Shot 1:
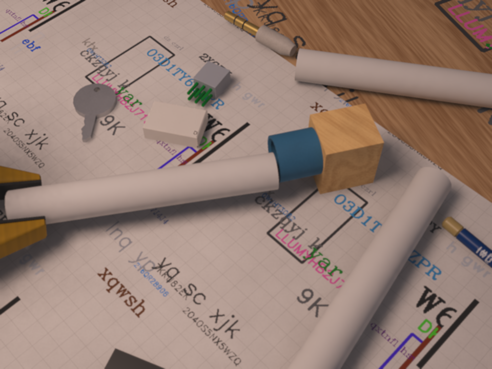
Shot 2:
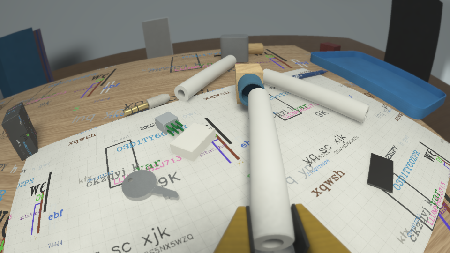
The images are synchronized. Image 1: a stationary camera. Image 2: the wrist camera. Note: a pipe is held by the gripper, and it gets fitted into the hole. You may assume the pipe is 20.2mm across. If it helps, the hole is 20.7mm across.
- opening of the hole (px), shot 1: (274, 159)
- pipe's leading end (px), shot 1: (275, 170)
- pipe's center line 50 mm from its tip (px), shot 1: (182, 184)
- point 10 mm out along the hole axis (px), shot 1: (256, 162)
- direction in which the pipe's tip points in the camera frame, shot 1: [0.99, -0.15, 0.09]
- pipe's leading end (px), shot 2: (258, 97)
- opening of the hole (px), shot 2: (252, 94)
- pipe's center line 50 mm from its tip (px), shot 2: (262, 127)
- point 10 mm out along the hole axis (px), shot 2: (253, 99)
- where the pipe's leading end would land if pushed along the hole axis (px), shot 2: (258, 97)
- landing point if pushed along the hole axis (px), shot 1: (276, 170)
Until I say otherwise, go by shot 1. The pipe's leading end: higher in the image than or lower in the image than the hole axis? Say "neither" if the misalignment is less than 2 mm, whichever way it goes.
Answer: lower
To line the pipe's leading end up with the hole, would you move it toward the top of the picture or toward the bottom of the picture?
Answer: up
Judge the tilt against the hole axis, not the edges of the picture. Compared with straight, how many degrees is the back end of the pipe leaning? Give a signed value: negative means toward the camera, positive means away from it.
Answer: +3°
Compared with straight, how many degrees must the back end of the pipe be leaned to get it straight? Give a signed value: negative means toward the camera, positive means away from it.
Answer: -3°
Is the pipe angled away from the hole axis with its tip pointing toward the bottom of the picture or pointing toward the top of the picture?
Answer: down
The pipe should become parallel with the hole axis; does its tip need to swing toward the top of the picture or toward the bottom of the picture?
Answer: up
